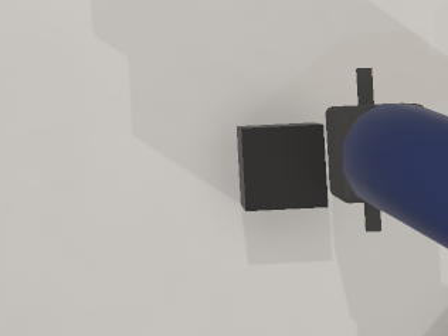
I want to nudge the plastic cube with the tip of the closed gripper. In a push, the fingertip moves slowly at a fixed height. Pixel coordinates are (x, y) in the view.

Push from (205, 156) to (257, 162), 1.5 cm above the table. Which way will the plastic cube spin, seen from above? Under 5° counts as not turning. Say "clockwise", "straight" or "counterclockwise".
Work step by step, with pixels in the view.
In the view, it goes mostly right.
The center of mass is at (281, 165).
The push's line passes through the center of mass.
Pushing right, through the center of mass, slides it with almost no turn.
Answer: straight
